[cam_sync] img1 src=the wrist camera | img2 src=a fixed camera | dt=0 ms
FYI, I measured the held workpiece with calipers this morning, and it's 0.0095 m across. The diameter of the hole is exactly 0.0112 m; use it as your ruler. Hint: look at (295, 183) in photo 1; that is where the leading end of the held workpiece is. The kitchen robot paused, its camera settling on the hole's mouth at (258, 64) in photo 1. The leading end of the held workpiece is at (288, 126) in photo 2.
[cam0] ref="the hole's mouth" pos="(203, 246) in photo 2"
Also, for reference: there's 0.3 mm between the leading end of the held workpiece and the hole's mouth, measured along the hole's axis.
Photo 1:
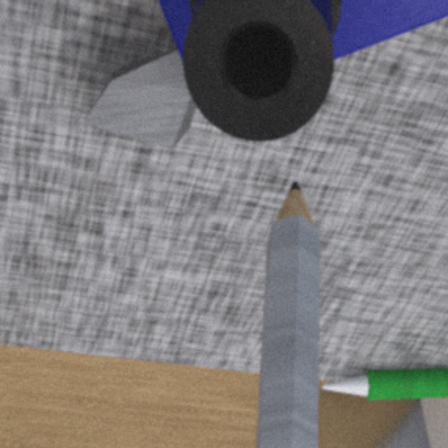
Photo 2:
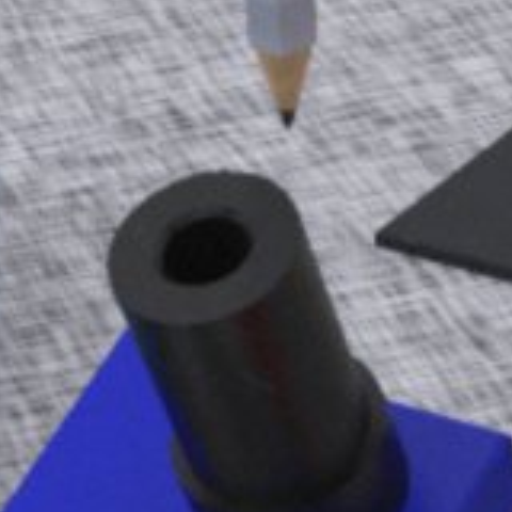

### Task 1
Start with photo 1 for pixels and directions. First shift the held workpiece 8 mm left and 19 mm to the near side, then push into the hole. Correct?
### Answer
No. Tilt the held workpiece's back end 14.3 degrees to the near side, pivoting on its leading end. Then make that move, and push it straight in.
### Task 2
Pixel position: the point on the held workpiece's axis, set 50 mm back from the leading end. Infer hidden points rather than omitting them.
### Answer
(287, 399)
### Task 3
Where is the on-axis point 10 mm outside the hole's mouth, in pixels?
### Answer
(255, 85)
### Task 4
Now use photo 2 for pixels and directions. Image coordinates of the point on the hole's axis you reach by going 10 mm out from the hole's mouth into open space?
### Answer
(181, 191)
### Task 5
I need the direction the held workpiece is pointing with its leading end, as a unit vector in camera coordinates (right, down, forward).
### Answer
[0.09, 0.75, 0.66]
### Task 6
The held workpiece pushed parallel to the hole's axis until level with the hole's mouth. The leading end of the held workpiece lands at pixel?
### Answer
(289, 127)
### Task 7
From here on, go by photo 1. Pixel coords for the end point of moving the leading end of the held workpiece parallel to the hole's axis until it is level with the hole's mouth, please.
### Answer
(295, 183)
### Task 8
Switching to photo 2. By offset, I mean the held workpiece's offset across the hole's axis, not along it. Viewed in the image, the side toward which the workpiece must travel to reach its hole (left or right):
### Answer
Left
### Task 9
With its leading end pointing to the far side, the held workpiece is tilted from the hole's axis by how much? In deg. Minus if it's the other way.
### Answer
-5.6
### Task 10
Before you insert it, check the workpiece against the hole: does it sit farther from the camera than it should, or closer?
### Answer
Farther
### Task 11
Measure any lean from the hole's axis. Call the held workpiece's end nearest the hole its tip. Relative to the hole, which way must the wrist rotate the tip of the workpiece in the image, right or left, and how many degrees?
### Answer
Right, 13.2 degrees
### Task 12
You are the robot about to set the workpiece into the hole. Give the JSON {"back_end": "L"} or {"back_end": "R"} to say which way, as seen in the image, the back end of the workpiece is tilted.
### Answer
{"back_end": "R"}
